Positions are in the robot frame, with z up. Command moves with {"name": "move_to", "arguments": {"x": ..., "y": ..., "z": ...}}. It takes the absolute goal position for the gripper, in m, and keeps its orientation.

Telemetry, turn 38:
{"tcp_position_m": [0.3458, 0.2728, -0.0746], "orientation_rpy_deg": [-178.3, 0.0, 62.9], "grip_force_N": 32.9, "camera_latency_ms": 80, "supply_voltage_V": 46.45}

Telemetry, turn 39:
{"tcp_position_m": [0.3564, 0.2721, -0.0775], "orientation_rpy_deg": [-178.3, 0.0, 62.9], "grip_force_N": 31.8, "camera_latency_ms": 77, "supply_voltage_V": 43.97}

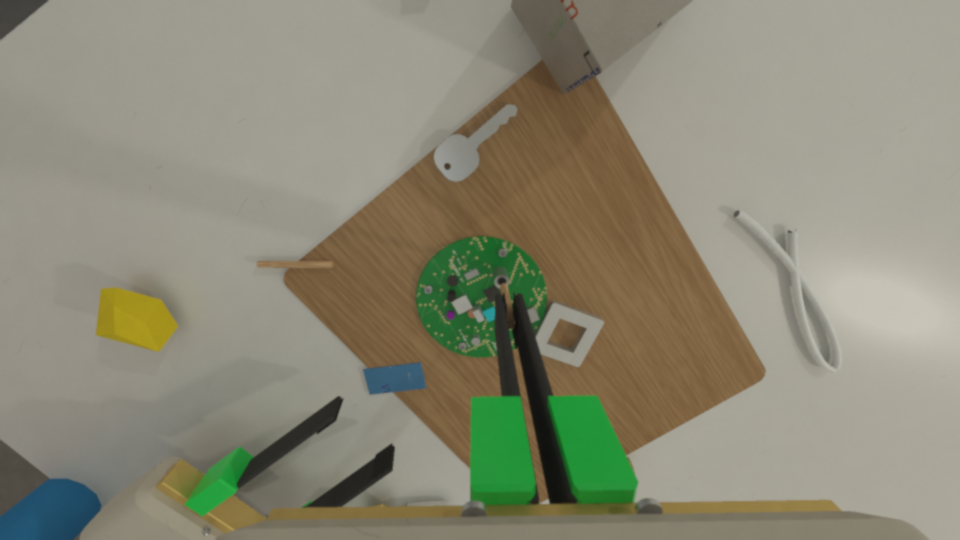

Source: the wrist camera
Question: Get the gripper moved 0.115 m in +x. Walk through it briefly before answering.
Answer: Now at [0.3564, 0.2721, -0.0775]
Move by [0.1150, 0.0000, 0.0000]
x: 0.3564 + 0.1150 = 0.4714
y: 0.2721 + 0.0000 = 0.2721
z: -0.0775 + 0.0000 = -0.0775
So: {"name": "move_to", "arguments": {"x": 0.4714, "y": 0.2721, "z": -0.0775}}
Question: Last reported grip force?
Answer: 31.8 N
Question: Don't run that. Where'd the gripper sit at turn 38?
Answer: [0.3458, 0.2728, -0.0746]
